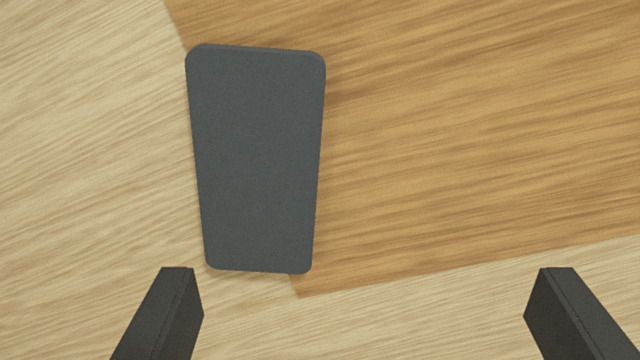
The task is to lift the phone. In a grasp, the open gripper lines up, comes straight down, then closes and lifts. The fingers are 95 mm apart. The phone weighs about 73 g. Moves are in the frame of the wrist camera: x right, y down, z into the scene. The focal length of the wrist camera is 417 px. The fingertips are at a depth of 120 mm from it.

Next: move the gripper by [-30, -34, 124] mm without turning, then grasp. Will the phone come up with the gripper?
No

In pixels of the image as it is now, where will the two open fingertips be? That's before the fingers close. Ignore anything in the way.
[209, 177] and [371, 176]

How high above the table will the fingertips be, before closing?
6 mm
